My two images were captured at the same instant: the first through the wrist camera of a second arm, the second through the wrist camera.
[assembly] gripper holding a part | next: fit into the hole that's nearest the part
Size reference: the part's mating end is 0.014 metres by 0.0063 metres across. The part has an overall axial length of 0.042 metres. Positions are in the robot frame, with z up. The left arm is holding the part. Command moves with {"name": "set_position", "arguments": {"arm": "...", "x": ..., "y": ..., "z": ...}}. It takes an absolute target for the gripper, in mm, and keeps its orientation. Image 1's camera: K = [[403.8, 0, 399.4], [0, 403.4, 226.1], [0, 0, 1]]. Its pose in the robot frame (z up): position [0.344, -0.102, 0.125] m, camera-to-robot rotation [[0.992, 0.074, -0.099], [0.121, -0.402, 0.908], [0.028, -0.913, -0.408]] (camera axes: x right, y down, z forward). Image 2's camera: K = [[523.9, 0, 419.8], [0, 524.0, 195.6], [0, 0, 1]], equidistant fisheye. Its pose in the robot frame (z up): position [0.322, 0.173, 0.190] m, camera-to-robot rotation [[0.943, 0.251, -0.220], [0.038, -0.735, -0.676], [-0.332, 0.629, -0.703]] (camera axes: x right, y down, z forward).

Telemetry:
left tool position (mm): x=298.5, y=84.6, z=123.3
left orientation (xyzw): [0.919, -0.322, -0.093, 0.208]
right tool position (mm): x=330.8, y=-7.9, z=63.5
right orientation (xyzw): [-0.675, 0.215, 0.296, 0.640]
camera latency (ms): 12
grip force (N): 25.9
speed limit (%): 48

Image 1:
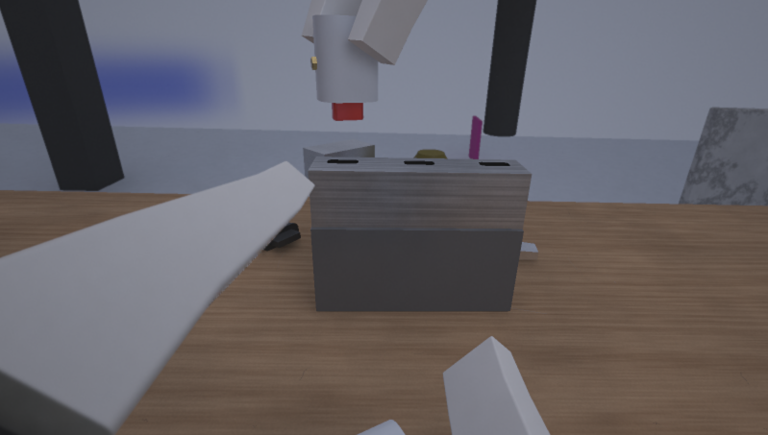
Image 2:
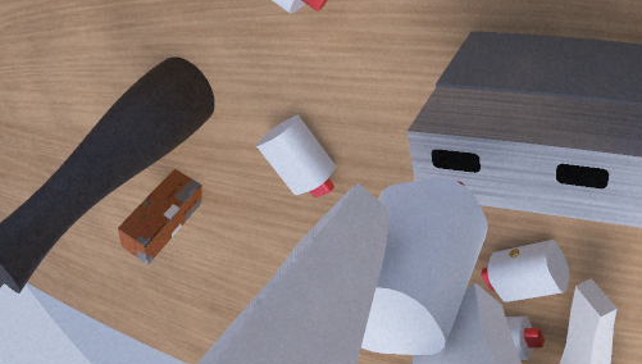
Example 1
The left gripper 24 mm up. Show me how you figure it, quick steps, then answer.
Now at x=298.5, y=84.6, z=123.3
Move by x=0.0, y=0.0, z=24.0
x: 298.5 + 0.0 = 298.5
y: 84.6 + 0.0 = 84.6
z: 123.3 + 24.0 = 147.3
Final answer: {"name": "set_position", "arguments": {"arm": "left", "x": 298.5, "y": 84.6, "z": 147.3}}
